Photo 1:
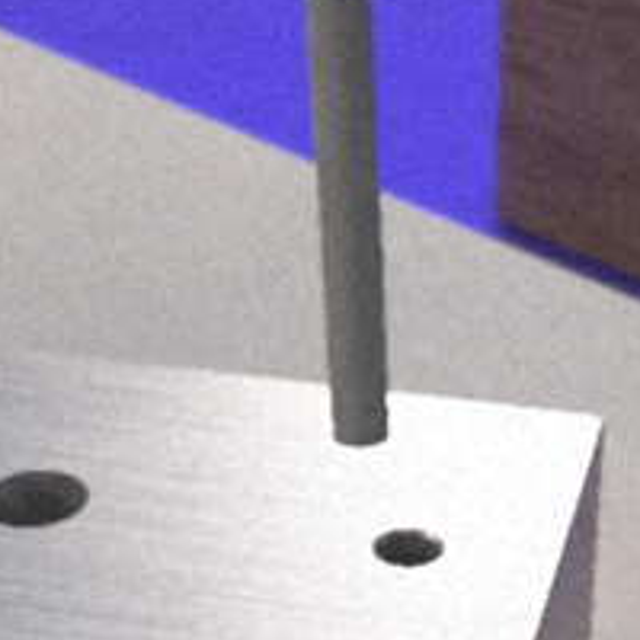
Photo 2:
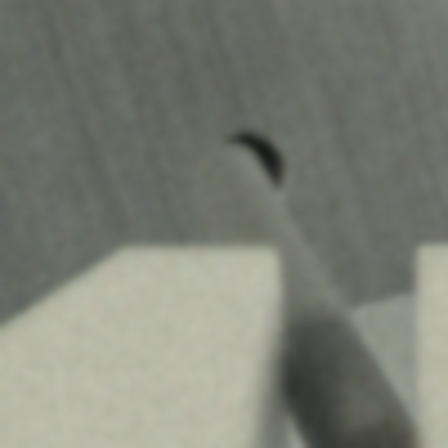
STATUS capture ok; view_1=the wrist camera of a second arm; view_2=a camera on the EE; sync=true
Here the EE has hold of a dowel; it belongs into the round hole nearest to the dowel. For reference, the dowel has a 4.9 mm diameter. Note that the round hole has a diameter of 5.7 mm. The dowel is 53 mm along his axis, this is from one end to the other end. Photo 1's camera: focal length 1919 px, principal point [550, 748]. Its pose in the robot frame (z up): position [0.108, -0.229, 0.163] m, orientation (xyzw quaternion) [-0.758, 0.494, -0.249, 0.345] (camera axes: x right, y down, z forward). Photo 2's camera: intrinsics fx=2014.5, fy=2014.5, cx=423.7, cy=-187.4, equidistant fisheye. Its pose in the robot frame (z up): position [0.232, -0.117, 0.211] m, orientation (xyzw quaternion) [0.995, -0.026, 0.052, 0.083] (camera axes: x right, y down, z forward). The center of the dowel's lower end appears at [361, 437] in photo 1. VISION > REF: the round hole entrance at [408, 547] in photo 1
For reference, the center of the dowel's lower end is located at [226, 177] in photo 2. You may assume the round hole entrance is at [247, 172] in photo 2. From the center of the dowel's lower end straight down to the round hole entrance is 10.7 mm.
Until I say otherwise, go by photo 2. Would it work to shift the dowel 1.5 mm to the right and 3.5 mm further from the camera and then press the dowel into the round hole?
Not yet. Tilt the dowel's back end 6.6° to the left and 4.9° further from the camera, pivoting on its tip. Then make that move, and guide it straight in.
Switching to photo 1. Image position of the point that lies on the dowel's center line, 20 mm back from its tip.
[349, 196]
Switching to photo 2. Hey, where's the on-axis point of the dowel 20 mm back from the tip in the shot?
[268, 261]
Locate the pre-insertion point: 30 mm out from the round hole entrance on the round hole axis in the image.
[260, 338]
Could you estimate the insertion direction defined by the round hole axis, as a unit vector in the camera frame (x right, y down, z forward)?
[-0.11, -0.16, 0.98]
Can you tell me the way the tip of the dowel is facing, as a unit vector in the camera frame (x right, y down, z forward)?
[-0.22, -0.07, 0.97]
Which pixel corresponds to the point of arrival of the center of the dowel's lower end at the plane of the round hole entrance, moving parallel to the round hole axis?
[224, 128]
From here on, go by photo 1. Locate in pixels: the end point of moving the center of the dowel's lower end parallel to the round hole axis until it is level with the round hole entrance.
[364, 545]
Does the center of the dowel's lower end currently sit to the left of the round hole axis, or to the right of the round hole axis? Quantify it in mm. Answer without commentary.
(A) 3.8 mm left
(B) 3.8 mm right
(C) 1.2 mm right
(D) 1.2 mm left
A
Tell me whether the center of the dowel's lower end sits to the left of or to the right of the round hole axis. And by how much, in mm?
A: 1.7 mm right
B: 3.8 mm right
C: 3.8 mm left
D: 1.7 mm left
C
